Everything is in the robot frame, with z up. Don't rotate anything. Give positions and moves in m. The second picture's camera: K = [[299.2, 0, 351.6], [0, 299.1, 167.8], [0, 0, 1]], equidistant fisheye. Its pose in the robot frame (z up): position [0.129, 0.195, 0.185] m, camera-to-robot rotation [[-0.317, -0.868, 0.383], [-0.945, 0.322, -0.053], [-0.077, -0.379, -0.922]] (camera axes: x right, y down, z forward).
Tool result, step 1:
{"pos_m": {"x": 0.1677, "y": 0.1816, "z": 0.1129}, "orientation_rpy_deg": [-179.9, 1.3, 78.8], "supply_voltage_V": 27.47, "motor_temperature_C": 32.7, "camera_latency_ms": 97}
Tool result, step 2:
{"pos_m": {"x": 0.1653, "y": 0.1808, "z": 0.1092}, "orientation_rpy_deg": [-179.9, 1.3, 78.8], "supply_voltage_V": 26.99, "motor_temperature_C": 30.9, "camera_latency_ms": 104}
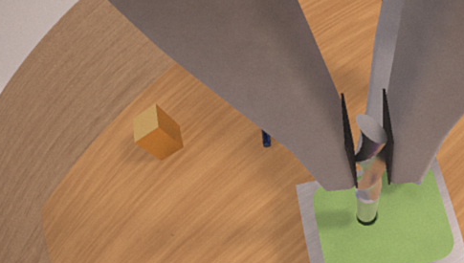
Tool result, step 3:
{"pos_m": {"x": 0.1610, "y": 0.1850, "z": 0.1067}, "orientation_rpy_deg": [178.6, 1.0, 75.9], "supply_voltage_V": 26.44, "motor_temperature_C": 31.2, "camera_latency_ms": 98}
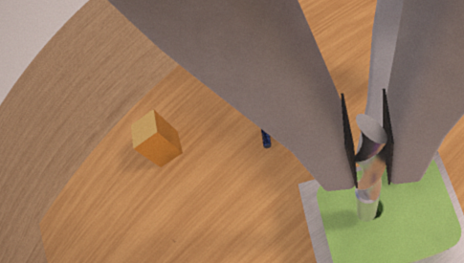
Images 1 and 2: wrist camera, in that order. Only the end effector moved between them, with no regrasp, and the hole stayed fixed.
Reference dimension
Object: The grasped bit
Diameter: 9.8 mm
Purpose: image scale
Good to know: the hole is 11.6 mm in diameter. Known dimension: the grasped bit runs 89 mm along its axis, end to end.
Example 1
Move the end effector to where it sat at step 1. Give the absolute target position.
{"x": 0.1677, "y": 0.1816, "z": 0.1129}
